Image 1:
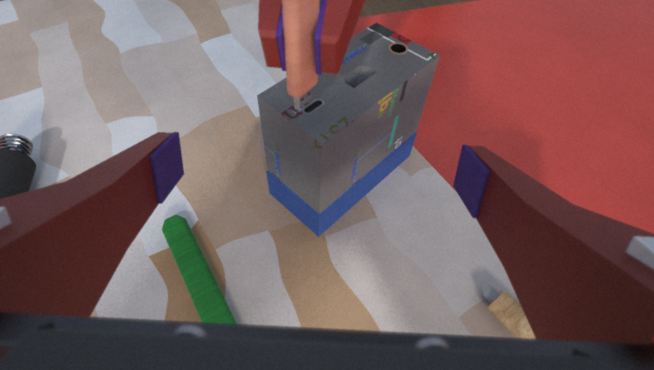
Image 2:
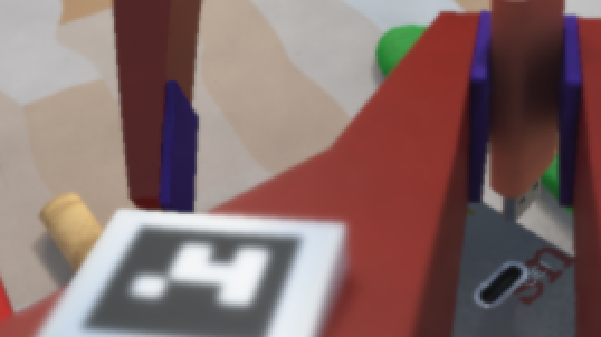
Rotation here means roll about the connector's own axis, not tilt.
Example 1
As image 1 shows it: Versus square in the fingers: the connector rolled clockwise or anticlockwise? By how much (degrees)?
Clockwise, 31°
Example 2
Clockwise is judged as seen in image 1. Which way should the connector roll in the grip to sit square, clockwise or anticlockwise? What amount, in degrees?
Anticlockwise, 31°
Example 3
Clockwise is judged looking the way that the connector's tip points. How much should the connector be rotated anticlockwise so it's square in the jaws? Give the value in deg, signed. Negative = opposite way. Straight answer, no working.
31
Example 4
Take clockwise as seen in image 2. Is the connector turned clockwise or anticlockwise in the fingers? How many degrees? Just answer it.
Clockwise, 31°
